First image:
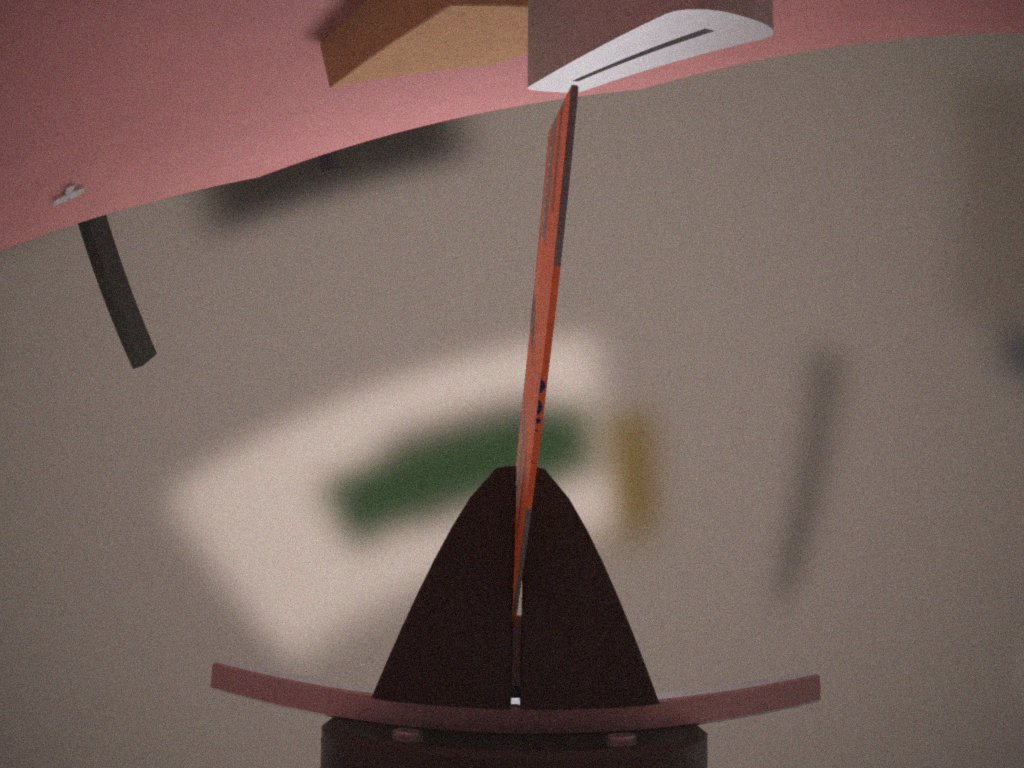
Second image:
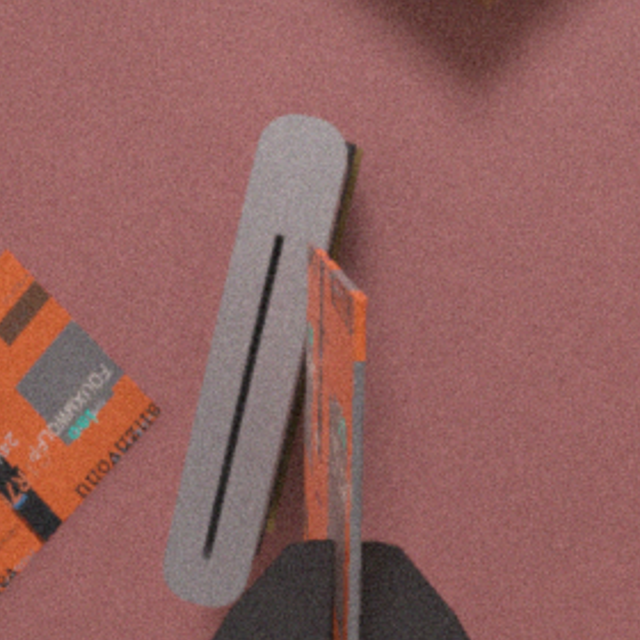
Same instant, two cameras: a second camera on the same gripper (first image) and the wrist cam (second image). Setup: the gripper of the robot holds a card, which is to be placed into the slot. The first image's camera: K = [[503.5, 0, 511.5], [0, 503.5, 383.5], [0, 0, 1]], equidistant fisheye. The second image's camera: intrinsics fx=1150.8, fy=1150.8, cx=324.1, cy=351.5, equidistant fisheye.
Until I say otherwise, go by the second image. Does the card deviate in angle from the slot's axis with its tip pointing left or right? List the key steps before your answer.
Tip at (308, 419)
50 mm back along its center line: (327, 512)
If it were straight, that would be at (292, 491)
The difference has a component of 34.9 px right
At about 9.19 px/mm, that's 34.9 / 9.19 = 3.8 mm
Its rear end leans asin(3.8 / 50) = 4° that way, so its tip points left
Answer: Left
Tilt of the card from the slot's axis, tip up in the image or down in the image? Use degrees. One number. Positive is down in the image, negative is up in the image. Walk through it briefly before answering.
Tip at (308, 419)
50 mm back along its center line: (327, 512)
If it were straight, that would be at (292, 491)
The difference has a component of 20.7 px down in the image
At about 8.93 px/mm, that's 20.7 / 8.93 = 2.3 mm
Its rear end leans asin(2.3 / 50) = 3° that way, so its tip points up in the image
Answer: -3
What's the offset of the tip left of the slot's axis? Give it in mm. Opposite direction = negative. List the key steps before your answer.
Tip at (308, 419), slot at (241, 400)
Gap along the axis ≈ 10.7 mm
Pushed straight in, it lands at (310, 408)
Its miss has a component of 68.8 px right
Scale that way ≈ 6.21 px/mm
Offset = 68.8 / 6.21 = 11.1 mm
Answer: -11.1
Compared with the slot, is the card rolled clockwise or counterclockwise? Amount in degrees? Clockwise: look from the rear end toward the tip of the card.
13° counterclockwise
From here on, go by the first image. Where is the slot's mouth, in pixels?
(624, 60)
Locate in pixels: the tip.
(559, 114)
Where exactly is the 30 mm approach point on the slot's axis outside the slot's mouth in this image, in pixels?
(618, 226)
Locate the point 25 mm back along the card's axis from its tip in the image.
(545, 256)
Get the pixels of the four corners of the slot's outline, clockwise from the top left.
(572, 80), (701, 29), (711, 32), (579, 81)
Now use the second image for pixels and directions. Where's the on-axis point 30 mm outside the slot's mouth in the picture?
(221, 431)
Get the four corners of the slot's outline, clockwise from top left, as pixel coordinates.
(274, 238), (284, 240), (211, 555), (202, 553)
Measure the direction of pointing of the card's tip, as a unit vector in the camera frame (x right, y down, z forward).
[-0.05, -0.15, 0.99]
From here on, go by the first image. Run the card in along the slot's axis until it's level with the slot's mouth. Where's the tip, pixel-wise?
(559, 55)
